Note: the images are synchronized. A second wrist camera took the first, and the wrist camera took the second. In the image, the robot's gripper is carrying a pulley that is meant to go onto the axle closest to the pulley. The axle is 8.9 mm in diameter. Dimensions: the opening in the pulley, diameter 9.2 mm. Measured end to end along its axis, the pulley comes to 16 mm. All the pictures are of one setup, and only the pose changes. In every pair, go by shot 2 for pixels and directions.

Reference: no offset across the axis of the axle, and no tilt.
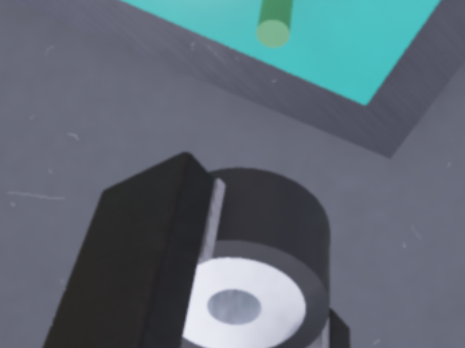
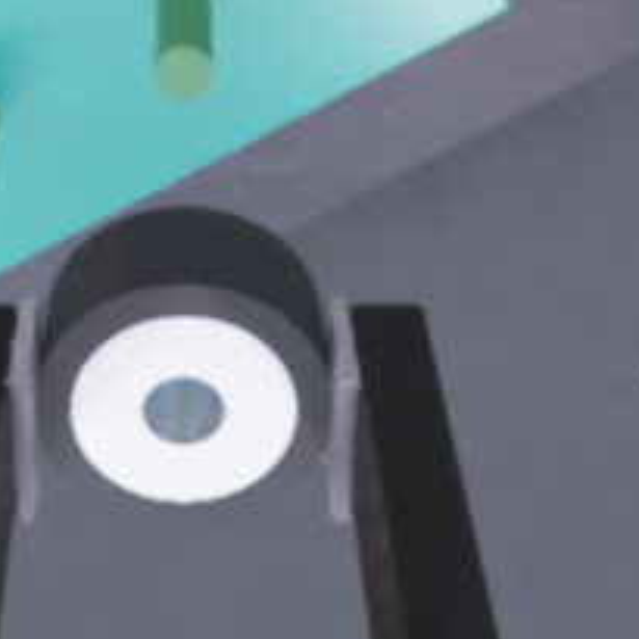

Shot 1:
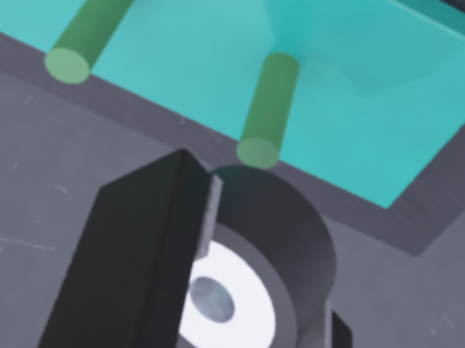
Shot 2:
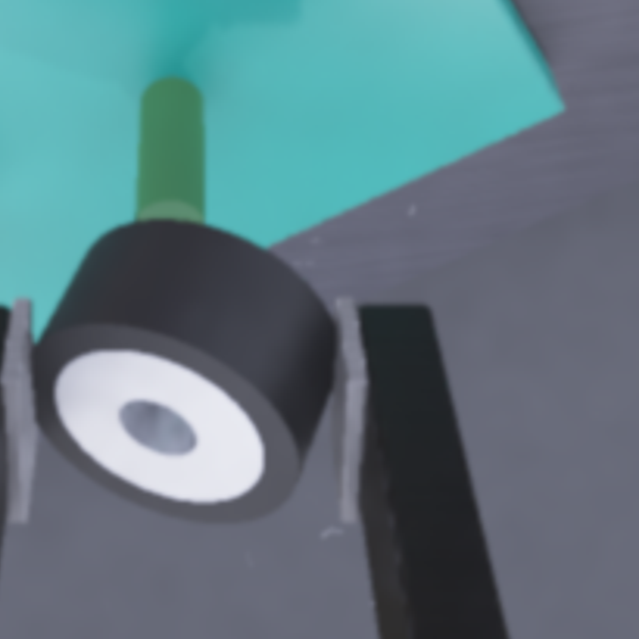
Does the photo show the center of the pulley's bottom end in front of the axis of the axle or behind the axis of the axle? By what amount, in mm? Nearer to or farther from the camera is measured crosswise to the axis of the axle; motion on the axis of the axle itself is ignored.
In front, 2 mm

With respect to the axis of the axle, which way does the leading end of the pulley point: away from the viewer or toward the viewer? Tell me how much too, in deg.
Toward, 8.8°
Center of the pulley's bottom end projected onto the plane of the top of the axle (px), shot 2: [208, 217]

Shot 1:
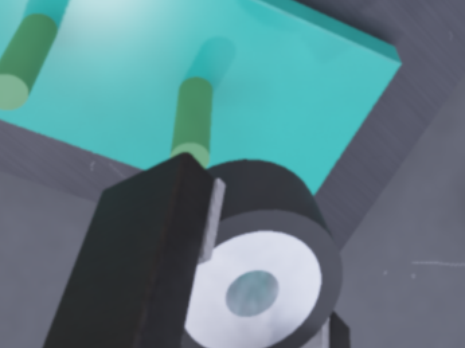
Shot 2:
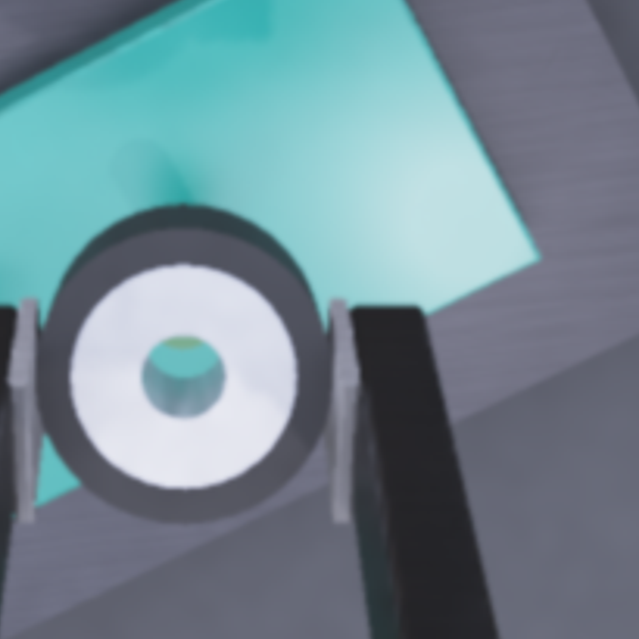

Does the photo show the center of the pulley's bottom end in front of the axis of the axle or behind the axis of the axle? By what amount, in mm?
In front, 12 mm

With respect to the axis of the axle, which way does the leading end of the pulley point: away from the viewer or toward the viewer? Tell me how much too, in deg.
Away, 12.0°
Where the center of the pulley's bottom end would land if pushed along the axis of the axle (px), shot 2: [184, 235]

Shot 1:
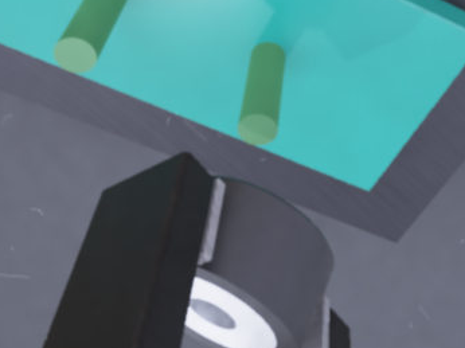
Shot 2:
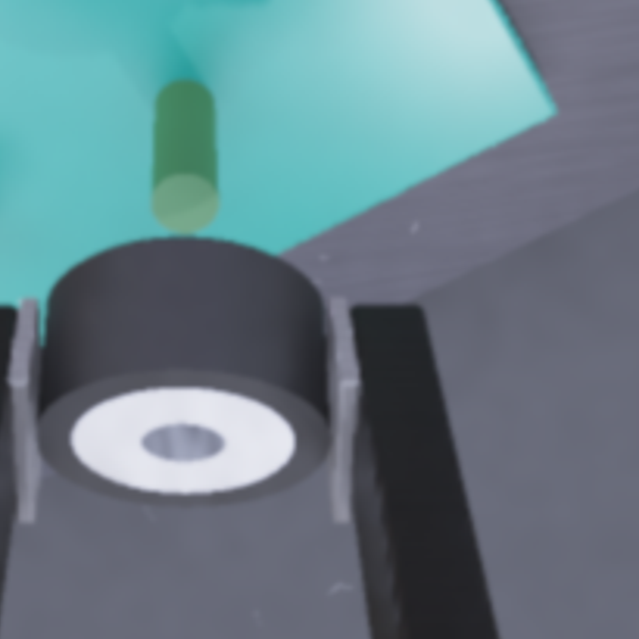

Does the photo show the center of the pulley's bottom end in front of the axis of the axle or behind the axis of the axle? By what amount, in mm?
In front, 3 mm

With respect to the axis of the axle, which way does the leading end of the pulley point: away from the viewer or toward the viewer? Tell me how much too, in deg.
Toward, 24.8°
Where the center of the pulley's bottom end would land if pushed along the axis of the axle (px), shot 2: [185, 183]

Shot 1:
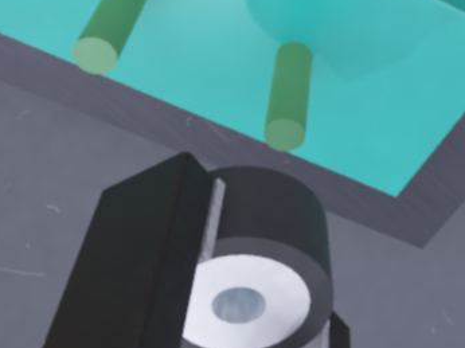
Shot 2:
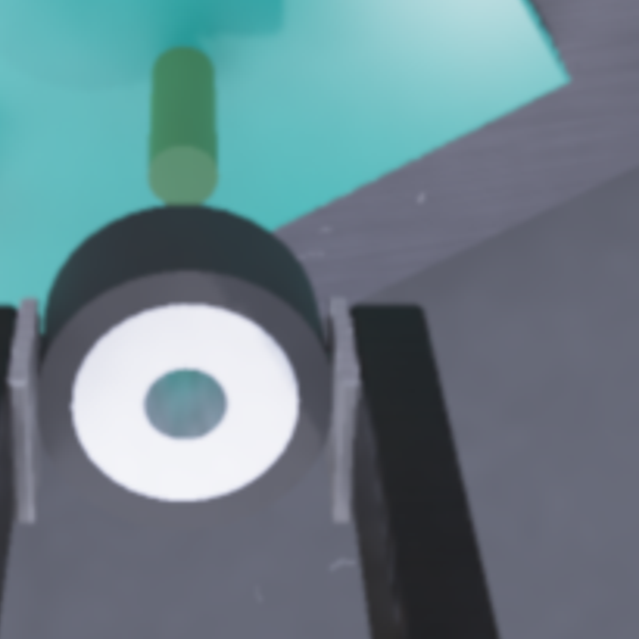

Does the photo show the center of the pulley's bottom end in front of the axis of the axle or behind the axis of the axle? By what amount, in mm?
Behind, 7 mm

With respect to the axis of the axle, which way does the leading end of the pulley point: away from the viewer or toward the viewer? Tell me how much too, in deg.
Away, 5.9°
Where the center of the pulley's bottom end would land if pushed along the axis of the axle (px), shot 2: [181, 224]
